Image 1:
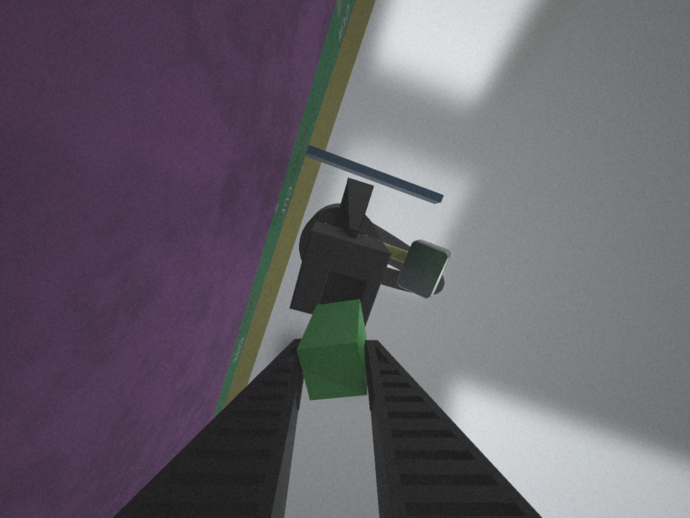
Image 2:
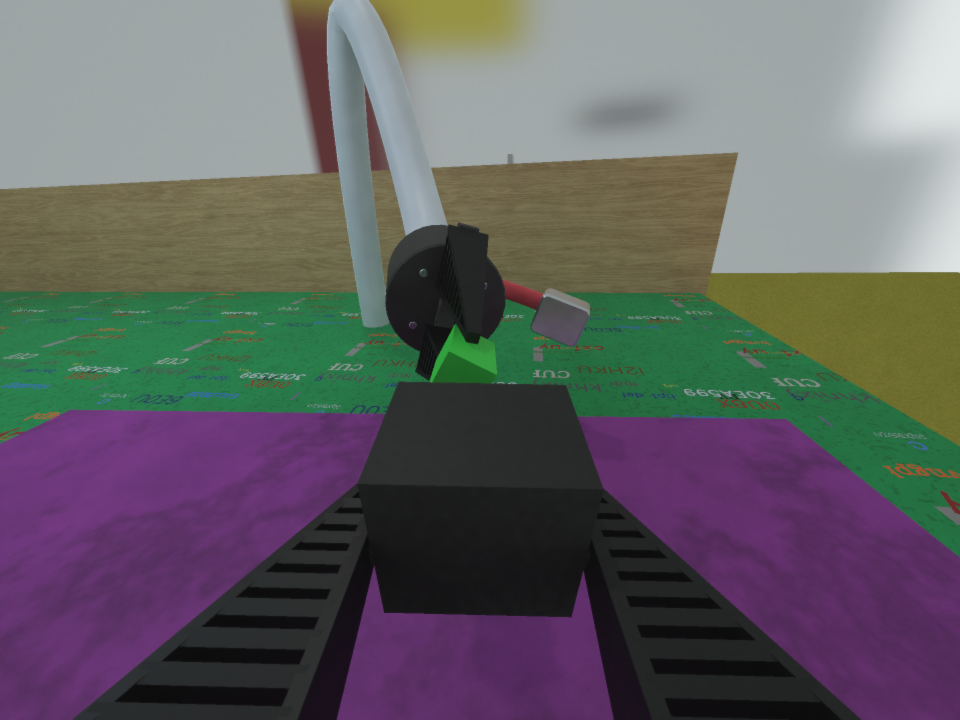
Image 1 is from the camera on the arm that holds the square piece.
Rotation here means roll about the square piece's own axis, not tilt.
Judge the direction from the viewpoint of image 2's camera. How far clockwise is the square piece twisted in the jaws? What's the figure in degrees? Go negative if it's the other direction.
12
